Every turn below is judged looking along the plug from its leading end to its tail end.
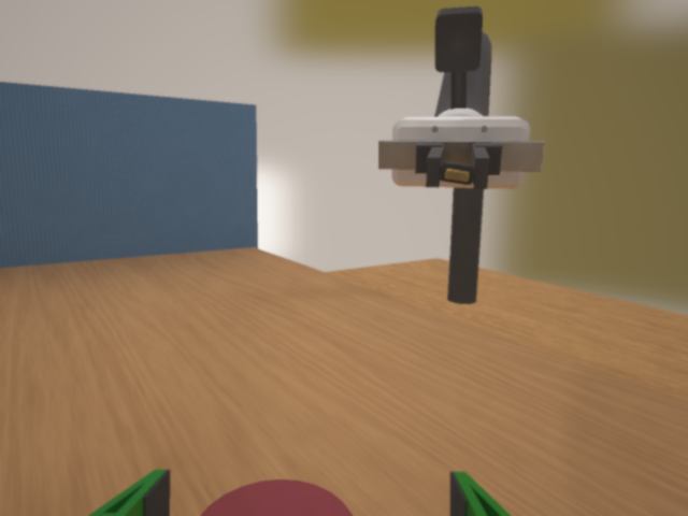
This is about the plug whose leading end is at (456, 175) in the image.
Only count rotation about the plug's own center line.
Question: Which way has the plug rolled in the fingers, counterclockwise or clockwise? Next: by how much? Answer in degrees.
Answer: clockwise, 7.7 degrees
